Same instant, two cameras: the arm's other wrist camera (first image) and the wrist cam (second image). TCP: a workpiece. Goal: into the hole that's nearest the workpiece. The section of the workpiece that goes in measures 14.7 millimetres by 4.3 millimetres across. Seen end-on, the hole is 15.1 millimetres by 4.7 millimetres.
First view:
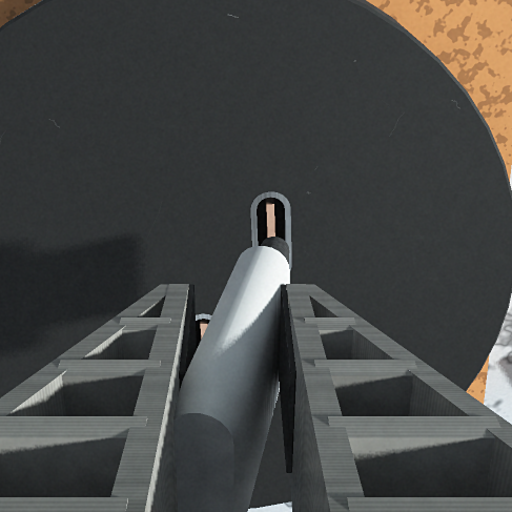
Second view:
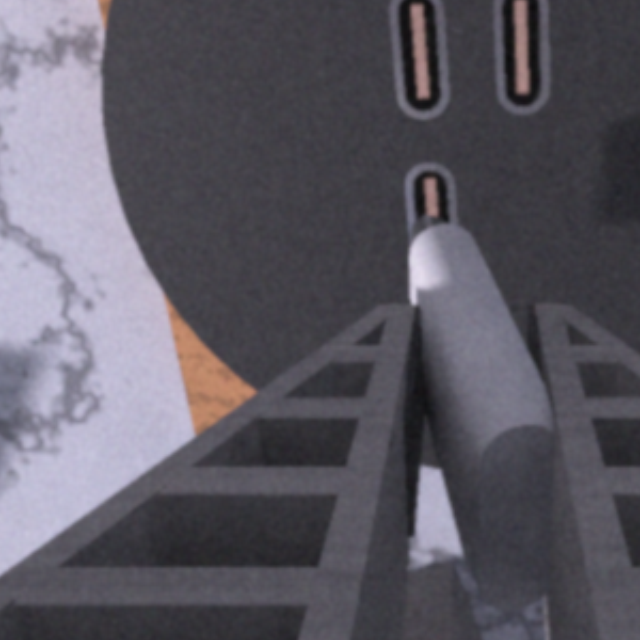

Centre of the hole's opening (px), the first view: (271, 237)
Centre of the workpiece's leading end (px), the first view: (274, 279)
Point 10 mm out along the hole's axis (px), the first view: (274, 266)
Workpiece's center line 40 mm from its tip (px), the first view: (209, 468)
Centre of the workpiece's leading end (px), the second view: (428, 268)
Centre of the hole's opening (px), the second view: (432, 221)
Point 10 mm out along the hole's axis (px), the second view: (429, 255)
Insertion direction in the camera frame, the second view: [0.00, -0.42, 0.91]
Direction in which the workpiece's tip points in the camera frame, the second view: [-0.21, -0.41, 0.88]
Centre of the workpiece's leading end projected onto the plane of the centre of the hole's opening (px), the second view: (433, 220)
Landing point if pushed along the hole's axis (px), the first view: (270, 238)

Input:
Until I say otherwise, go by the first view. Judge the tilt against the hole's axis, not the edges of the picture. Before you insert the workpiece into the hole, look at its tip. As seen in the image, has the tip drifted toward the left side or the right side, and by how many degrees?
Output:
The right side, 12 degrees

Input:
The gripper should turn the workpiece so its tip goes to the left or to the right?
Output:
So the tip goes to the left.

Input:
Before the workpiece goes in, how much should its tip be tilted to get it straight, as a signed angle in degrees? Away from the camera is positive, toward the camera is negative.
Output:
-2°

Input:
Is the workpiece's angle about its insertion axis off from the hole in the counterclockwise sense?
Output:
No.

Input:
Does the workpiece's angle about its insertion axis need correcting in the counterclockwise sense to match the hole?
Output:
Yes.

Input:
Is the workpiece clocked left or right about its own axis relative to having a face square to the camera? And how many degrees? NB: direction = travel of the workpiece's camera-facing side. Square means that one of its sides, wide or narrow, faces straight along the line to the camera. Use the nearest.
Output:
Left, 15 degrees
